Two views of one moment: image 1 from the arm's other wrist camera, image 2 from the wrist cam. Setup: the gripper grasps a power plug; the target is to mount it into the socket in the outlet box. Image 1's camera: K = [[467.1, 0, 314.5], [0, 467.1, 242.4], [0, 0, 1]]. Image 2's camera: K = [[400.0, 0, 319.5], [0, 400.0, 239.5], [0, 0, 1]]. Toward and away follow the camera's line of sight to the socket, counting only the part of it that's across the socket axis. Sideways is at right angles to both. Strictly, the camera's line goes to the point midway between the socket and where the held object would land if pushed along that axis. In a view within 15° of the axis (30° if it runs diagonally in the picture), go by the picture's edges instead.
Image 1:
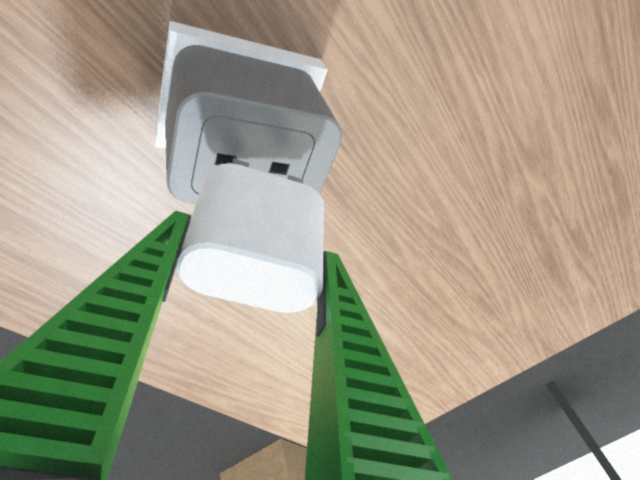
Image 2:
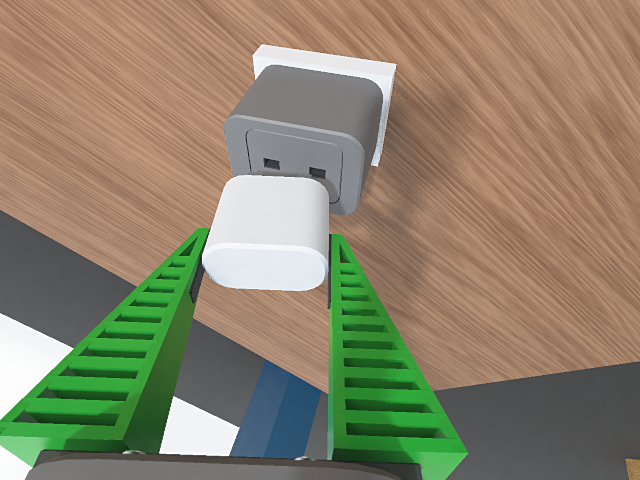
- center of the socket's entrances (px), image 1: x=253, y=164
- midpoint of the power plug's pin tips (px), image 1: x=268, y=172
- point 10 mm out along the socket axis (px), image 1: x=257, y=178
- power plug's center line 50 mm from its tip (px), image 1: x=253, y=265
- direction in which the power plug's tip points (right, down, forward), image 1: [0.02, -0.70, 0.72]
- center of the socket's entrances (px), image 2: x=294, y=168
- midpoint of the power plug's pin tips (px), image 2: x=280, y=176
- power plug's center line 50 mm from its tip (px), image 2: x=267, y=256
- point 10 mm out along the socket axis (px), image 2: x=287, y=182
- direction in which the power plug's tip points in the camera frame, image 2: [0.02, -0.70, 0.72]
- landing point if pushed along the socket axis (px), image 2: x=284, y=168
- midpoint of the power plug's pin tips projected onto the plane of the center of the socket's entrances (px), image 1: x=265, y=164
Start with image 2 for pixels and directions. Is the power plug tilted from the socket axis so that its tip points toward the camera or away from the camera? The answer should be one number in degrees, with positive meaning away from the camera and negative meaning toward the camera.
+11.3
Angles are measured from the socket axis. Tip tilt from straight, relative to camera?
11.3° away from the camera.
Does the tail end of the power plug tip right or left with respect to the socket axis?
right
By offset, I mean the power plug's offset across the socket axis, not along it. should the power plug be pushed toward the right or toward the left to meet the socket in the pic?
toward the right
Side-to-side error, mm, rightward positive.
-4 mm
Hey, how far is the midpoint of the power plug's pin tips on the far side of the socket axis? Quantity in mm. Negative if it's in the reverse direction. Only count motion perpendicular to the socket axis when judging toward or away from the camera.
+3
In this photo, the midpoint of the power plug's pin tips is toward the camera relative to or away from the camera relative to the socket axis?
away
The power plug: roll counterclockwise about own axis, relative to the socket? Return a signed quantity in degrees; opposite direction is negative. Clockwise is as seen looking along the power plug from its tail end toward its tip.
-0.6
